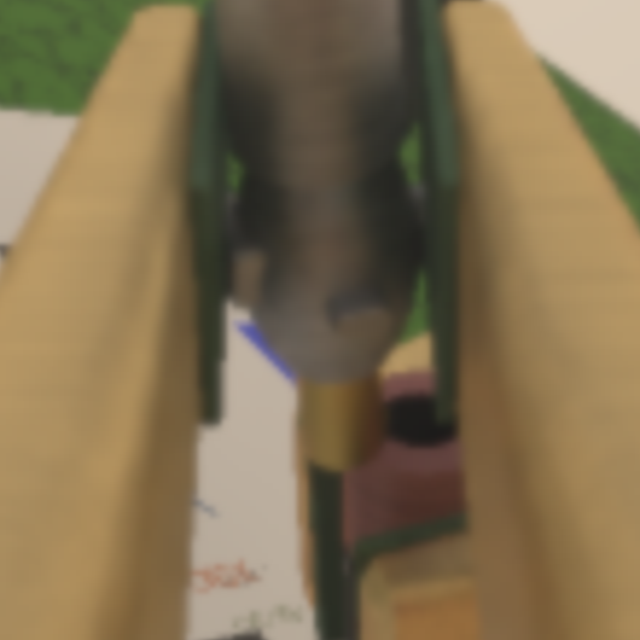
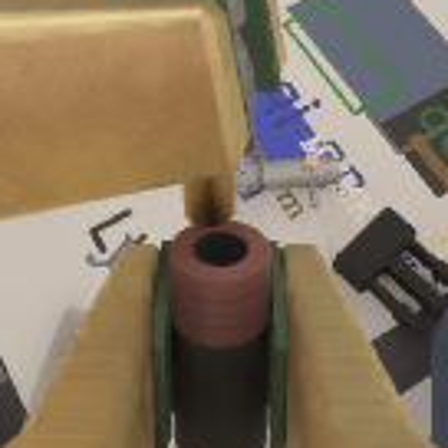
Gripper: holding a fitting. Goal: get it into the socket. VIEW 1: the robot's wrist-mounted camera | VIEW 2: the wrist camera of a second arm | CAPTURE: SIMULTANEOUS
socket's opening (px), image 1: [422, 419]
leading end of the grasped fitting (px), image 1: [344, 439]
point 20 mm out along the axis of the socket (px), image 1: [419, 147]
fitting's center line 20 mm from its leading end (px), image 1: [321, 178]
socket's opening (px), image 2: [220, 249]
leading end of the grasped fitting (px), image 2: [210, 214]
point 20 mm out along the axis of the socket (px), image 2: [220, 83]
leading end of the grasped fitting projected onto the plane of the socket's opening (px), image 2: [210, 217]
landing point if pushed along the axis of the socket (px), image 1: [344, 445]
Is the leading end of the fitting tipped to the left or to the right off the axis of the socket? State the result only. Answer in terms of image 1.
right
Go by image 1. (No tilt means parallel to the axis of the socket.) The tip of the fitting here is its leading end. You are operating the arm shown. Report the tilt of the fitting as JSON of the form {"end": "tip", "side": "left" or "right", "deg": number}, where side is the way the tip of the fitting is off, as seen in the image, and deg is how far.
{"end": "tip", "side": "right", "deg": 3}
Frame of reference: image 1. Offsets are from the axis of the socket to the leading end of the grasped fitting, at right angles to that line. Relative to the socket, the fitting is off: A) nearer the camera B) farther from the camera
A
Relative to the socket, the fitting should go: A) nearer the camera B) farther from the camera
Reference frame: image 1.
B
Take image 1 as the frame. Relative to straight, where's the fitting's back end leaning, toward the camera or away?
It's leaning toward the camera.
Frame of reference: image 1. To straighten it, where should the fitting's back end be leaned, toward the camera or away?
It should be leaned away from the camera.
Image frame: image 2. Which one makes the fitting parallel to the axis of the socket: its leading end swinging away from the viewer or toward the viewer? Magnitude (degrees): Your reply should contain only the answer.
5° away
